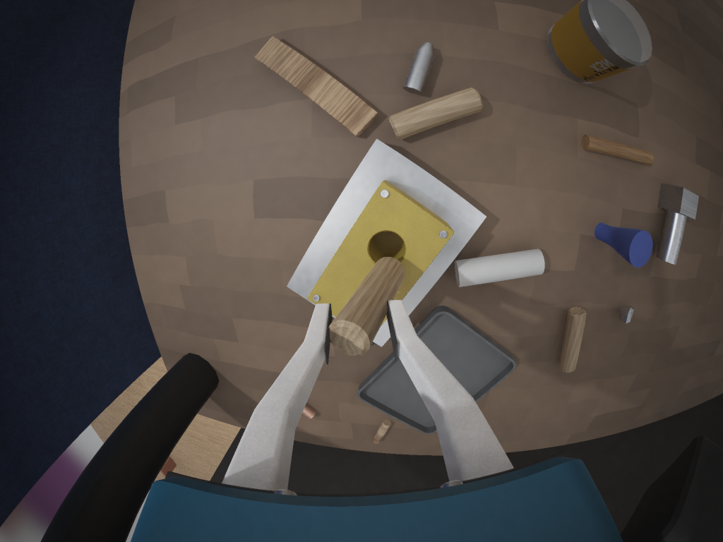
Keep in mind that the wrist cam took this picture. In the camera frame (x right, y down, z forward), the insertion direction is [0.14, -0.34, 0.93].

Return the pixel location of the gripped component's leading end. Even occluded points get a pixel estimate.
[390, 270]
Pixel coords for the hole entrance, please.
[386, 249]
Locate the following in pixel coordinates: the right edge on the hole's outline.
[405, 252]
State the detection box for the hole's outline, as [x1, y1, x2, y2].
[368, 231, 405, 267]
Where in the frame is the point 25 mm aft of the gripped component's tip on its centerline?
[379, 289]
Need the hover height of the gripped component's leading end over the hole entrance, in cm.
0.4
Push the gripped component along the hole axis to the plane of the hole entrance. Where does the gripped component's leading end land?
[390, 268]
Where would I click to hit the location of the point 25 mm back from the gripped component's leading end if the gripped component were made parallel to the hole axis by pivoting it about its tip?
[388, 285]
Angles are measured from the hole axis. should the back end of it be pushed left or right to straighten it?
right
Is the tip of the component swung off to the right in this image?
Yes.
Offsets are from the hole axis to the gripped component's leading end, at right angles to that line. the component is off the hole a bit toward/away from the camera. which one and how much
away, 12 mm
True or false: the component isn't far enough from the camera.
False
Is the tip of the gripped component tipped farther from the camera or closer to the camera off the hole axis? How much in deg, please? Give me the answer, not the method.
9.0° closer
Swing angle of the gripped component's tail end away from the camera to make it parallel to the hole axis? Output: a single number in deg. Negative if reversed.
-9.0
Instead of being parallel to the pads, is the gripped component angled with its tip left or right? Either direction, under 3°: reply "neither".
right
